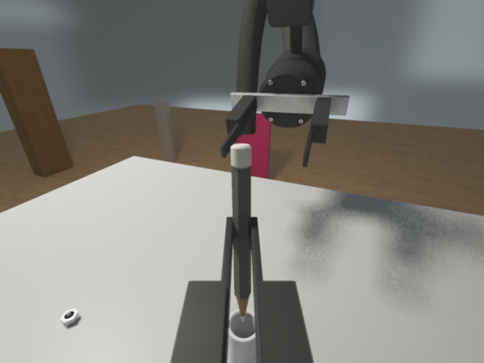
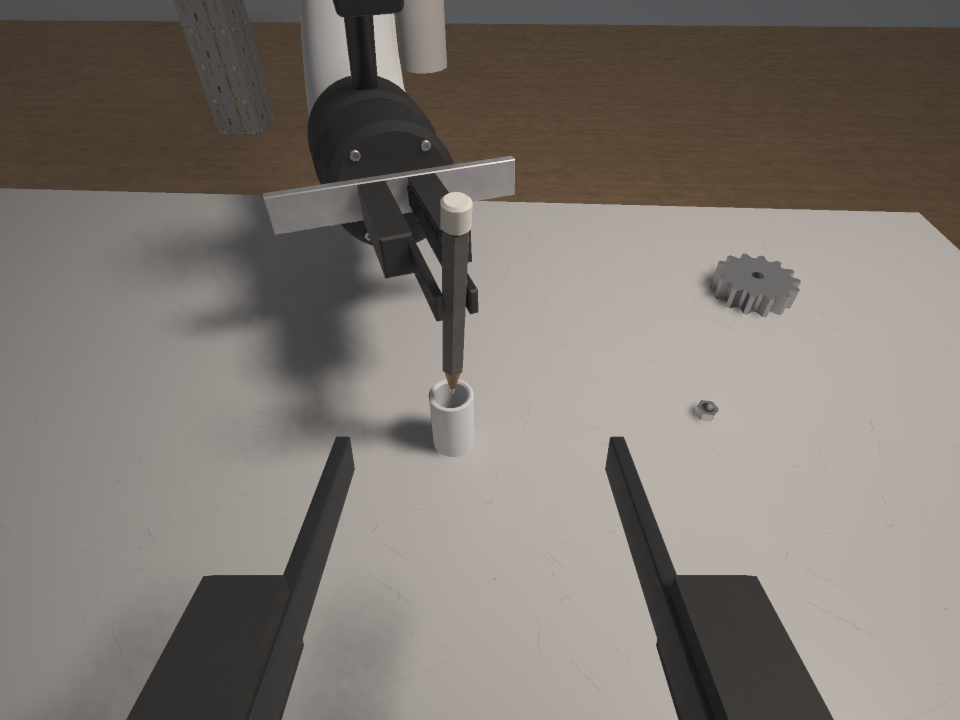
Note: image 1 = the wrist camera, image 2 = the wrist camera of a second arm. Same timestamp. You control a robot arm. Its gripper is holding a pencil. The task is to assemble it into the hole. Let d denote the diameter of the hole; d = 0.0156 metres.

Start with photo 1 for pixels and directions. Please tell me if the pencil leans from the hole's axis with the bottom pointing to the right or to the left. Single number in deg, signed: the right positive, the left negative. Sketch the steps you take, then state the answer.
Bottom at (243, 321)
50 mm back along its center line: (242, 246)
If it were straight, that would be at (242, 256)
The difference has a component of 0.8 px to the left
At about 1.96 px/mm, that's 0.8 / 1.96 = 0.4 mm
Its top leans asin(0.4 / 50) = 0° that way
=> 0

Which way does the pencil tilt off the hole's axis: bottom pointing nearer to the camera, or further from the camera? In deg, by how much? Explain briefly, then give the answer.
If it were straight, the pencil would be seen about 34° from end-on
It's seen about 43° from end-on
Its top leans 43 - 34 = 9° further from the camera, so its bottom points nearer to the camera
=> 9° nearer

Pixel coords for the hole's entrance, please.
(243, 323)

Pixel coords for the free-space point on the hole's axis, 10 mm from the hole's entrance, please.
(243, 312)

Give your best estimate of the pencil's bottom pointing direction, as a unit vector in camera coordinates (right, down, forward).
[0.01, 0.96, 0.29]

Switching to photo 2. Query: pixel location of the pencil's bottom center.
(452, 392)

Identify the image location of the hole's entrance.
(451, 393)

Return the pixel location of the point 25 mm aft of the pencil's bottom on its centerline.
(453, 359)

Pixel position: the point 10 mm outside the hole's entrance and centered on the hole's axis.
(450, 378)

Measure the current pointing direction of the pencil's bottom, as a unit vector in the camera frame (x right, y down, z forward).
[-0.05, 0.60, 0.80]

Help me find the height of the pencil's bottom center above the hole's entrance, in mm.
1.1

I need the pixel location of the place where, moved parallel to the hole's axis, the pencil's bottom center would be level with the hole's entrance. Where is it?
(452, 394)

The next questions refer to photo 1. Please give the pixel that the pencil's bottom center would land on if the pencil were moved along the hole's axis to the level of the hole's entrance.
(243, 322)
